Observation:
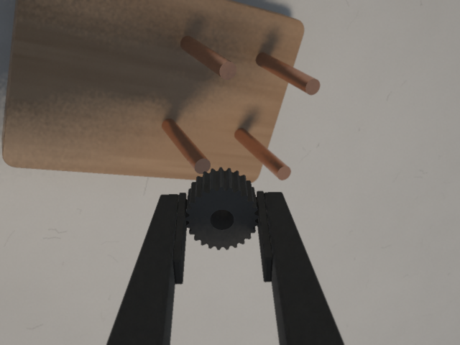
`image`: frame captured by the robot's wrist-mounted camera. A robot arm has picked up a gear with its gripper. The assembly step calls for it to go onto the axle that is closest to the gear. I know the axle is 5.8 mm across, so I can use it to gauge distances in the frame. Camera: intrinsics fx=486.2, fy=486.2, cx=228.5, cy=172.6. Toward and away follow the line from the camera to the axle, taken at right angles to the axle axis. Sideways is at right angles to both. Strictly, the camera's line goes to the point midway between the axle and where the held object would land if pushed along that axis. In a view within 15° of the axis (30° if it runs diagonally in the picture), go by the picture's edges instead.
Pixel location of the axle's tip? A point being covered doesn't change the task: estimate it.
[202, 166]
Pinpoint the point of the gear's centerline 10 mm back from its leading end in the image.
[221, 215]
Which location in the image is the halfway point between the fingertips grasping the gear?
[221, 202]
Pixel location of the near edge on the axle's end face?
[198, 160]
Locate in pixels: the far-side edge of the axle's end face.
[207, 171]
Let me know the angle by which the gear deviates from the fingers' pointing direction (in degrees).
7.5°
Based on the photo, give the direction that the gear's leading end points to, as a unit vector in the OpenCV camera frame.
[-0.02, -0.45, 0.89]
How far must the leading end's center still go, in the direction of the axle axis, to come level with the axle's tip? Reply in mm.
21.2 mm
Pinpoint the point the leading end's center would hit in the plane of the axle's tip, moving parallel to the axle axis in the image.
[197, 167]
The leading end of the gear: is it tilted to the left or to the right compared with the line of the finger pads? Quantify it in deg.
0.0°
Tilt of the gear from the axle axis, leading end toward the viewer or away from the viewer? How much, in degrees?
away, 13.5°
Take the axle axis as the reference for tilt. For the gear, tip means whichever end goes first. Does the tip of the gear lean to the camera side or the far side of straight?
It leans to the far side, by 13.5°.
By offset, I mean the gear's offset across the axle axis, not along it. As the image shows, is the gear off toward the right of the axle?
No
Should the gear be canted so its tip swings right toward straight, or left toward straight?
Left
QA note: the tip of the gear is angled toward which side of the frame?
Right
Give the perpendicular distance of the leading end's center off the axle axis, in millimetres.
1.8 mm
